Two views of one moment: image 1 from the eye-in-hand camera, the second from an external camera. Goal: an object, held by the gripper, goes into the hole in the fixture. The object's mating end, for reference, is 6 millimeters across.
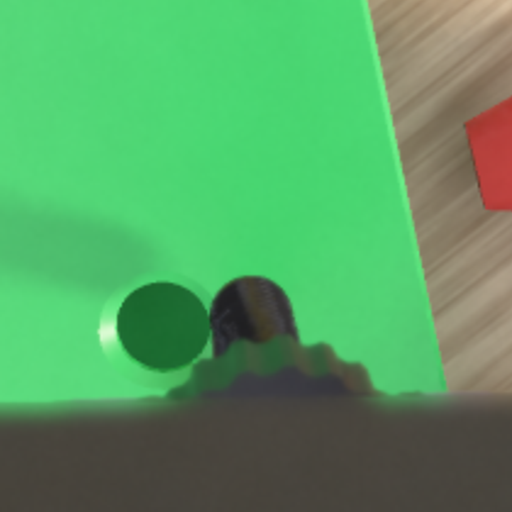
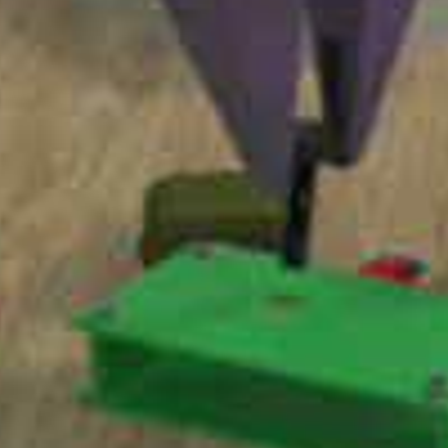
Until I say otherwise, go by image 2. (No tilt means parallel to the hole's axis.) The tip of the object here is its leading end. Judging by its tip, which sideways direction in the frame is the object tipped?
Left

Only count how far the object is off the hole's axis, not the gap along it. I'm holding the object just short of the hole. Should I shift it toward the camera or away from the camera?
I should shift it toward the camera.

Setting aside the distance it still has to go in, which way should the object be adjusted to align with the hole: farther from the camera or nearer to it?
Nearer

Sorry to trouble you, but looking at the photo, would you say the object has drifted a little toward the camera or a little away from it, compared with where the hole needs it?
away

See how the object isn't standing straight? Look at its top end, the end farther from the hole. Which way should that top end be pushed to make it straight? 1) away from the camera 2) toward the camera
2

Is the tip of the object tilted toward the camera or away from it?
toward

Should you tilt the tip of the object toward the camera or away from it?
away

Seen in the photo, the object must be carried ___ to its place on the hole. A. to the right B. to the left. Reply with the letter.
B

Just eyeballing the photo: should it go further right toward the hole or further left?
It should go further left.
